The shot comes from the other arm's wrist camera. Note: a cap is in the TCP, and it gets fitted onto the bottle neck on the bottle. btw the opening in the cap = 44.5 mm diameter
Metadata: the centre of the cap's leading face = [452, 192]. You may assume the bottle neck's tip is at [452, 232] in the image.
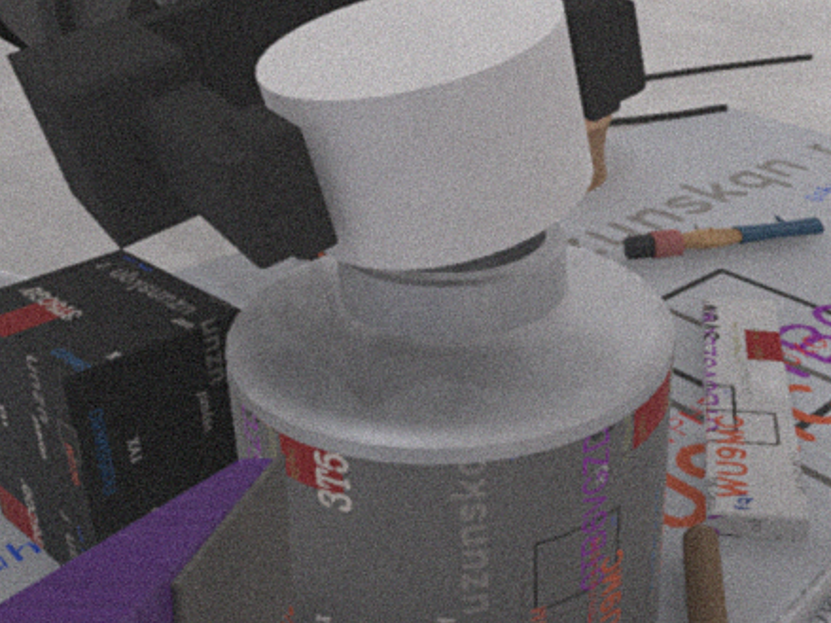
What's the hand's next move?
Tilt the cap's tail end 11 deg right and 6 deg farther from the camera, pivoting on its lower end. Shift the cap 15 mm farther from the camera. Then push it straight on.

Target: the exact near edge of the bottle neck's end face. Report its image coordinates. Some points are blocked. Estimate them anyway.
[454, 280]

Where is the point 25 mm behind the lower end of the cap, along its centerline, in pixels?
[416, 53]

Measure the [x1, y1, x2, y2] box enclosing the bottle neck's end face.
[340, 193, 562, 280]

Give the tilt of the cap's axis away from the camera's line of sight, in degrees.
64 deg

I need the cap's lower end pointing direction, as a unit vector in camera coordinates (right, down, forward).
[0.16, 0.84, 0.52]

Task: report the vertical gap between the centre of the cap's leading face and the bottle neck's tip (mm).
14 mm

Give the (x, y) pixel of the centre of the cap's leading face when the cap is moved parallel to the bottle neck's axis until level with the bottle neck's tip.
[455, 266]
